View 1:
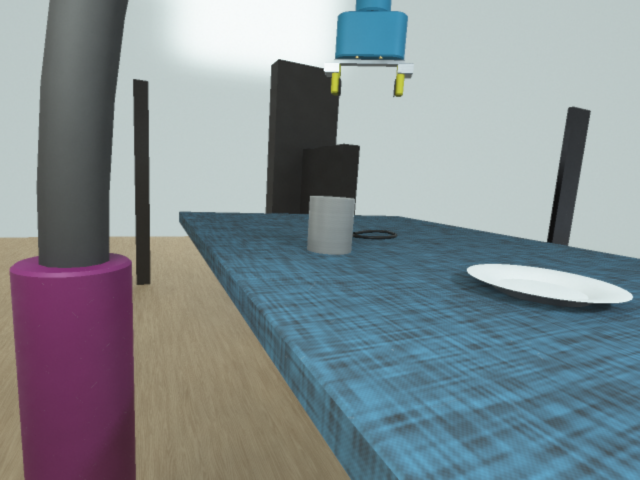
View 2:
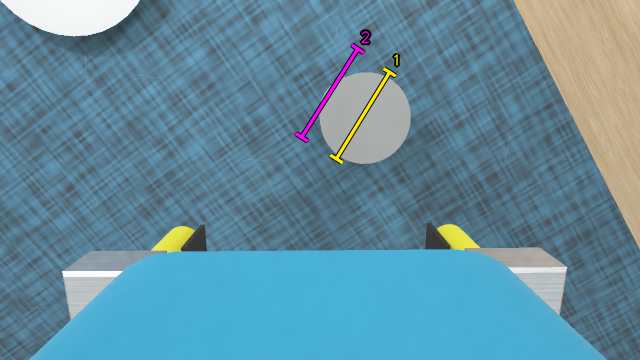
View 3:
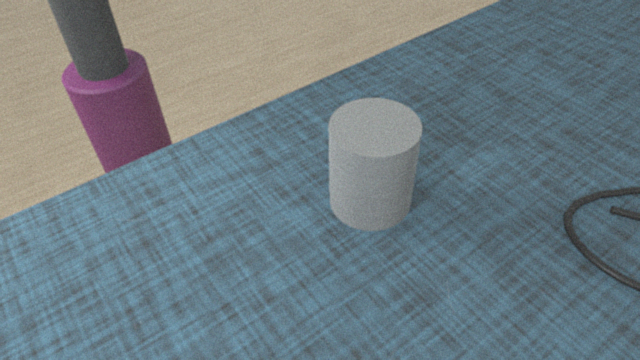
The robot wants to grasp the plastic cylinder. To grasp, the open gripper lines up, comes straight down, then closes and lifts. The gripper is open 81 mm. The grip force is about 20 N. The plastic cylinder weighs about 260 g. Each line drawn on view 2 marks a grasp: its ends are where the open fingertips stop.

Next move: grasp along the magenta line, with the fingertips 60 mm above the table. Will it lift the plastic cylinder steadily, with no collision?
No
